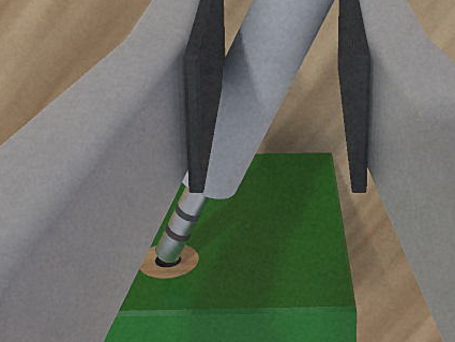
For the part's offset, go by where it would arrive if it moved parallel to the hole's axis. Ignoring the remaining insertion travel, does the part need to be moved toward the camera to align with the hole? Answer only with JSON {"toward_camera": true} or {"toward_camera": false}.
{"toward_camera": false}

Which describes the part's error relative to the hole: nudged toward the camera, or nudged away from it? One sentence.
It's nudged toward the camera.

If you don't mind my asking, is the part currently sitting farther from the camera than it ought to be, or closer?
closer

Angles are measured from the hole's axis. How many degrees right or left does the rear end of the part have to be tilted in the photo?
24° left.

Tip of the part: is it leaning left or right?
Left.

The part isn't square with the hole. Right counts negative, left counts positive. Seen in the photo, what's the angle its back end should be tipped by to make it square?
24°

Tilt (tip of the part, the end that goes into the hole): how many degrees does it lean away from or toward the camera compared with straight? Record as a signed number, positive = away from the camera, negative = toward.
8°

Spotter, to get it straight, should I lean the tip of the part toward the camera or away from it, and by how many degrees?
Toward the camera, 8°

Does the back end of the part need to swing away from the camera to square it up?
Yes
